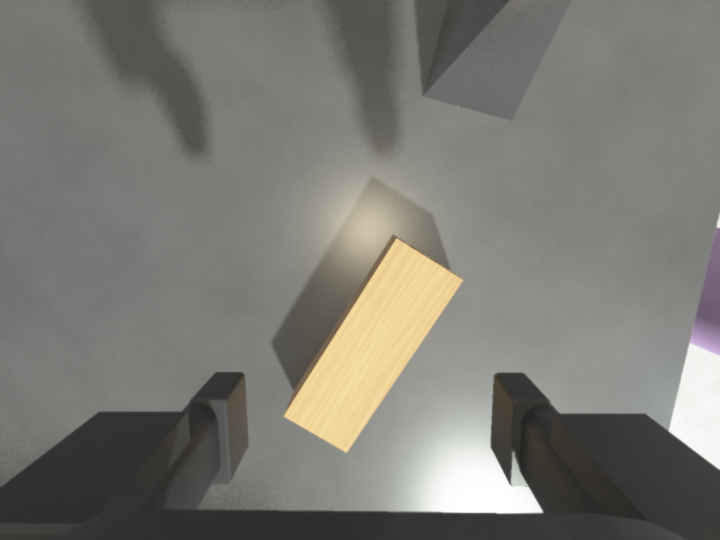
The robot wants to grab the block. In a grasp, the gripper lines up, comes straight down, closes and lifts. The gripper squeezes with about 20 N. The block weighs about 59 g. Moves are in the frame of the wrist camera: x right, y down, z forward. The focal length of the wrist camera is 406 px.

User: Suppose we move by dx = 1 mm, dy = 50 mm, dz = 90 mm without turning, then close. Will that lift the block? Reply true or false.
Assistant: false

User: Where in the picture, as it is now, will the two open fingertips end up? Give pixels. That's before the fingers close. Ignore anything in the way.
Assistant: (295, 446) and (438, 447)

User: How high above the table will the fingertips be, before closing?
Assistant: 11 mm
